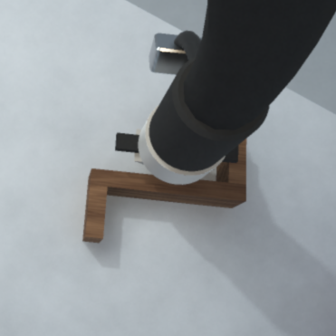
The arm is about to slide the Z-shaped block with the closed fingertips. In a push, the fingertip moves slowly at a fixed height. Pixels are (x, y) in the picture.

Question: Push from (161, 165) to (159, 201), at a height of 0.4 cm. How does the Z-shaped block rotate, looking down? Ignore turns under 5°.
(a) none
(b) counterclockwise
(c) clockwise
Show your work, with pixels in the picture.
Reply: In the picture, it goes mostly down.
The center of mass is at (163, 188). Projected to the push's height, it's at (160, 191).
The push's line passes through the center of mass.
Pushing down, through the center of mass, slides it with almost no turn.
Answer: a
